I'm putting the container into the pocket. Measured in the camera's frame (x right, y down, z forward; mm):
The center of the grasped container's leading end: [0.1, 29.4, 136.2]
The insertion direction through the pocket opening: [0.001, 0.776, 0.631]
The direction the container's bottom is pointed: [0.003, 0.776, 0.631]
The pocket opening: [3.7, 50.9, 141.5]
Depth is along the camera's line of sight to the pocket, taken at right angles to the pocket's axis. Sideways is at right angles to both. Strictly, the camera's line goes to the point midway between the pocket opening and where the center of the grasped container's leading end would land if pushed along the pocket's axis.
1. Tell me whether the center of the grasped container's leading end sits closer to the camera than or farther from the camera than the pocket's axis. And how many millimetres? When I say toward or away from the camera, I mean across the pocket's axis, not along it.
Farther, 9.4 mm
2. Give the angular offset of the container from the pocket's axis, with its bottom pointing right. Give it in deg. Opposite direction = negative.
0.1
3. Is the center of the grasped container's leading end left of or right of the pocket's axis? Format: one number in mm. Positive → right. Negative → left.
-3.8
